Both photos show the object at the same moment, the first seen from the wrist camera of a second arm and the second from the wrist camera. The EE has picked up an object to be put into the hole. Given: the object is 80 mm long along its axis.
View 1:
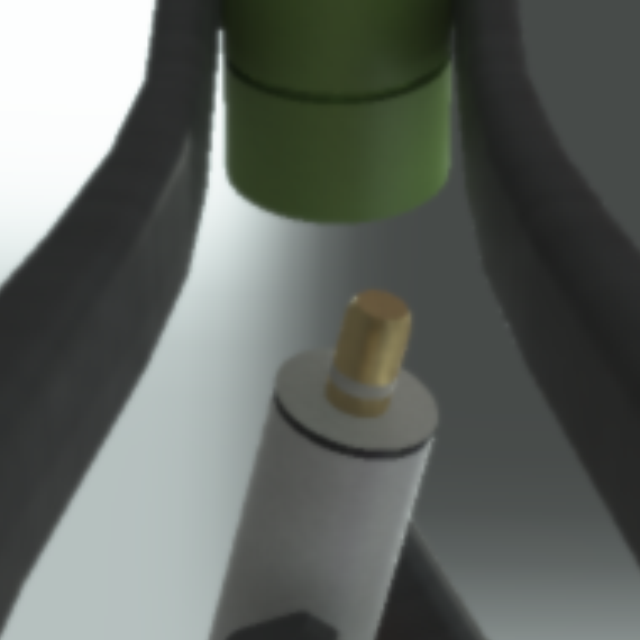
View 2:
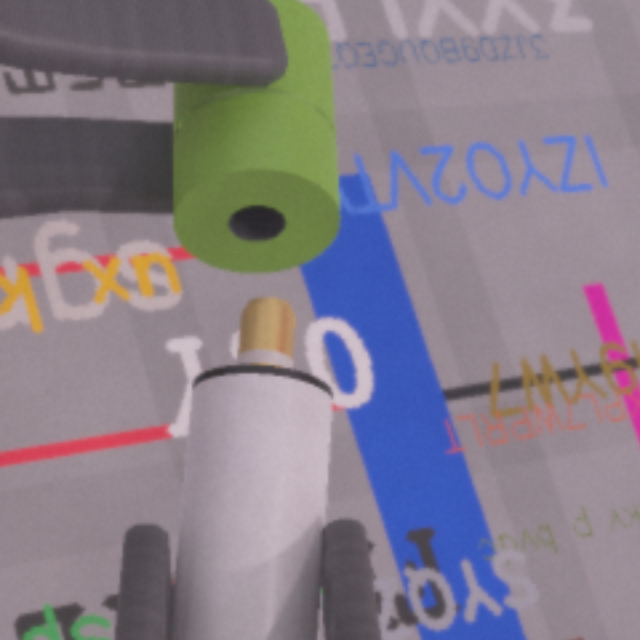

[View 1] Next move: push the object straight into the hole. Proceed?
Not yet. Swing the object's back end 13.0° right and 2.4° to the far side, pivoting on its tip. Shift the object 3.4 mm left. Then push it straight in.
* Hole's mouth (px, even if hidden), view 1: x=336, y=164
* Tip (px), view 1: x=382, y=304
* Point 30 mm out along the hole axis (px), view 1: x=336, y=498
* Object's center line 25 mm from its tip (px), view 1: x=308, y=571
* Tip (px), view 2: x=269, y=305
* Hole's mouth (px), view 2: x=257, y=223
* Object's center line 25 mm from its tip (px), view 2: x=249, y=566
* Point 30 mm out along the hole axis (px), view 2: x=264, y=492
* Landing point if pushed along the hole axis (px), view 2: x=266, y=202
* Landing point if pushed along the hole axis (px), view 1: x=383, y=164
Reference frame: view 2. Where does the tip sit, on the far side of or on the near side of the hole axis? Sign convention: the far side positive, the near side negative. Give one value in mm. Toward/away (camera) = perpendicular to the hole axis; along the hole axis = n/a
-3.3
